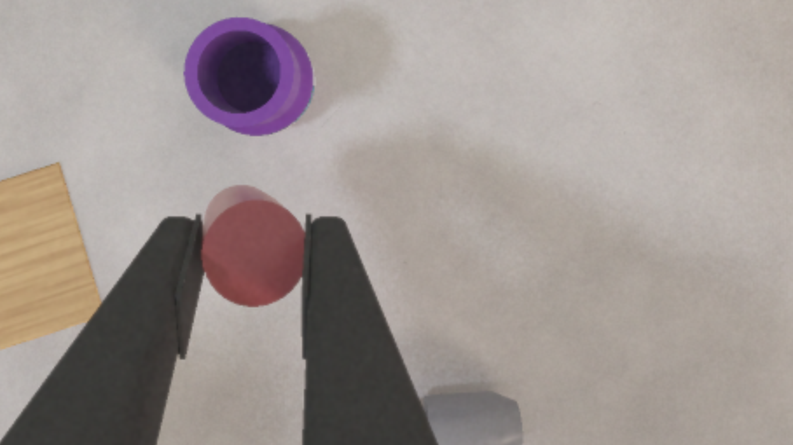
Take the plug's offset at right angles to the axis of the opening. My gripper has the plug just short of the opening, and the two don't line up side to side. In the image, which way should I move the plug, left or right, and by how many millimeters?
Left, 1 mm
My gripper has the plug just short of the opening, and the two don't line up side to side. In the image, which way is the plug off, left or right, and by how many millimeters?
Right, 1 mm
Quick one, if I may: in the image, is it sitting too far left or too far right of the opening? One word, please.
right
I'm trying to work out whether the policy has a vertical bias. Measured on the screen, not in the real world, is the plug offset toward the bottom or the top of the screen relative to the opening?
Bottom
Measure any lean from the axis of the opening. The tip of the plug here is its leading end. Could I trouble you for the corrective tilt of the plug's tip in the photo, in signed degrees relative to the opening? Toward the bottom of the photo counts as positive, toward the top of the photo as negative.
+3°
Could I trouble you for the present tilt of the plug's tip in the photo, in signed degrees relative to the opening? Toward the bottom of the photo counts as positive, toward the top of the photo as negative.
-3°
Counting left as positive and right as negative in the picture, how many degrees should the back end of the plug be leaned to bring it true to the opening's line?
10°
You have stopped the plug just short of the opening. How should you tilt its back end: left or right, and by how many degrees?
Left, 10°
